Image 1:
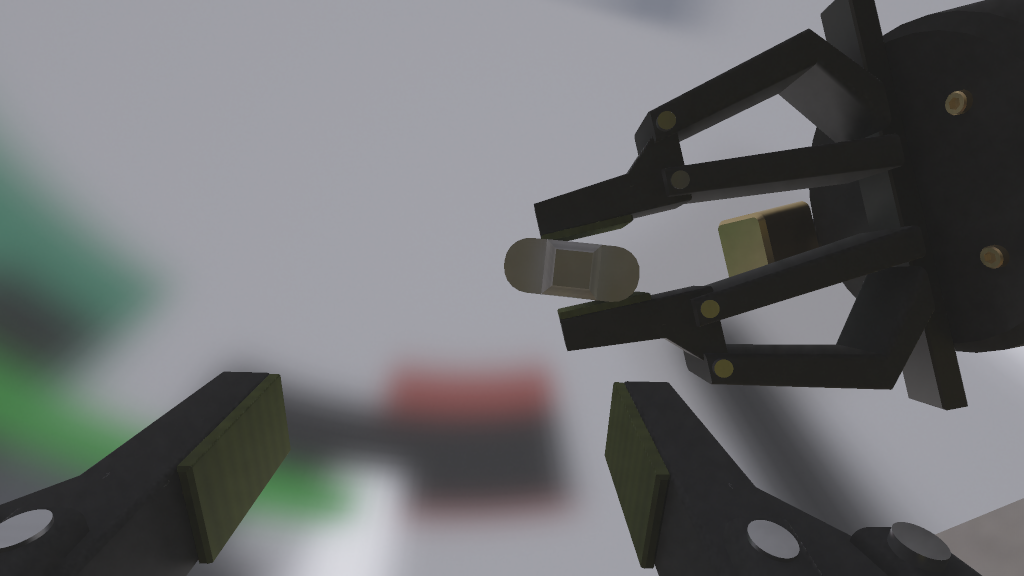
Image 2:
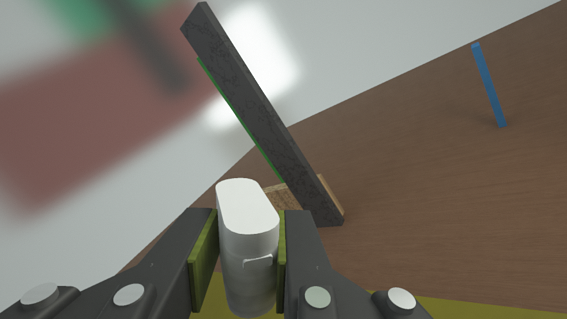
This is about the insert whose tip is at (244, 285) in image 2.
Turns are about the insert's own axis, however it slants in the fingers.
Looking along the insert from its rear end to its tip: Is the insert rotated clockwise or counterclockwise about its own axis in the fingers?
counterclockwise
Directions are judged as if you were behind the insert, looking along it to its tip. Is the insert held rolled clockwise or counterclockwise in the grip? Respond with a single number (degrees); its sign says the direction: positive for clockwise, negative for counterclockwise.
-19.0
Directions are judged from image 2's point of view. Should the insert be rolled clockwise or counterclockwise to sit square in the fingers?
clockwise
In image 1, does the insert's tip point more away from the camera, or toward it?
toward
